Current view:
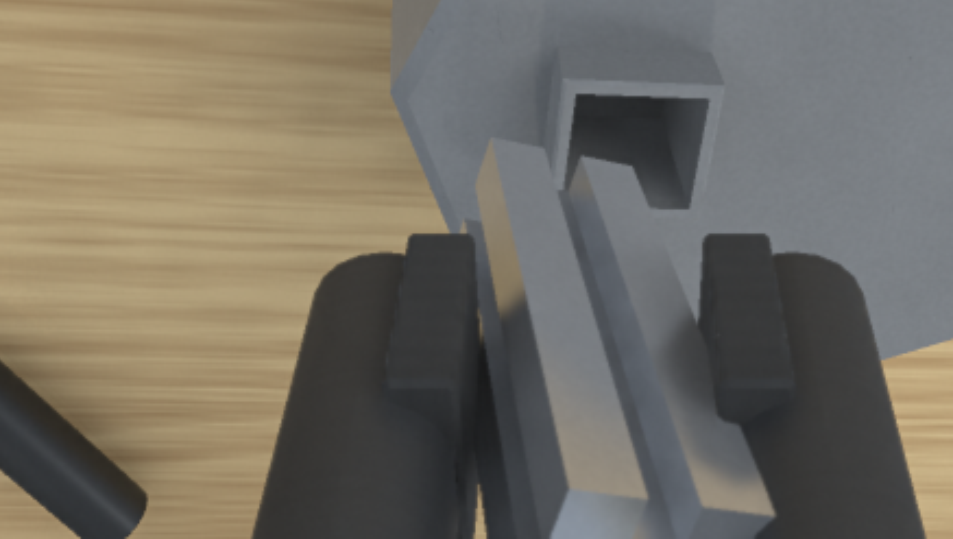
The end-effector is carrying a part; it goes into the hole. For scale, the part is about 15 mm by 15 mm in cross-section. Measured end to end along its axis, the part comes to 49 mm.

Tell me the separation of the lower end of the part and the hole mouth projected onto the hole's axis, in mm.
15.9
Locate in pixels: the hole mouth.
(634, 153)
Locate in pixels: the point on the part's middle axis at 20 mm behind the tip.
(572, 334)
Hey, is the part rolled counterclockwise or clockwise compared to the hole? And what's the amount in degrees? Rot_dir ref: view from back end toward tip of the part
12.2° clockwise
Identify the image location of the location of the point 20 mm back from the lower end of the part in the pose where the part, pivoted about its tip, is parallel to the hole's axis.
(560, 351)
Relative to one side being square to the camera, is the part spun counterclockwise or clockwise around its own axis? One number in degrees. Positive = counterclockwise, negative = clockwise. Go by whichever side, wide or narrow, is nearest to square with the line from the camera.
-30.1
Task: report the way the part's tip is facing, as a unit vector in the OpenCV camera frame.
[-0.17, -0.38, 0.91]
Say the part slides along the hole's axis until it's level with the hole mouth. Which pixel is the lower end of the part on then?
(528, 130)
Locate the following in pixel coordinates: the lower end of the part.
(540, 215)
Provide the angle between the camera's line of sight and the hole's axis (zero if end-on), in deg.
35.2
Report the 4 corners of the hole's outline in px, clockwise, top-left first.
(575, 93), (710, 98), (689, 209), (560, 206)
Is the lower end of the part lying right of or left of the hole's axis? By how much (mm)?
11.3 mm left
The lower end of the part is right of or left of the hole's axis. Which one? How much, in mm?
11.3 mm left
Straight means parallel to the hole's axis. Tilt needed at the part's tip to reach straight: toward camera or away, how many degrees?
Toward, 4.5°
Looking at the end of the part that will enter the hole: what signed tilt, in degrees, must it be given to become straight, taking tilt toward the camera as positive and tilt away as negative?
4.5°
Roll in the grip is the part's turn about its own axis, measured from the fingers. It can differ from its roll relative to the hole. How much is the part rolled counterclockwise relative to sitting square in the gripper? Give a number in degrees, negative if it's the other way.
-18.2
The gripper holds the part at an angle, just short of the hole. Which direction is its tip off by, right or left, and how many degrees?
Left, 3.9 degrees
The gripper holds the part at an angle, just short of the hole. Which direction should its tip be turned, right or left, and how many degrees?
Right, 3.9 degrees
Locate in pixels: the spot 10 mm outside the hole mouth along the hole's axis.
(648, 205)
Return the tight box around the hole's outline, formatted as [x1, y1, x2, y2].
[560, 93, 710, 209]
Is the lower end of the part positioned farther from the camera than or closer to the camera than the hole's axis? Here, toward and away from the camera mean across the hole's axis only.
Closer
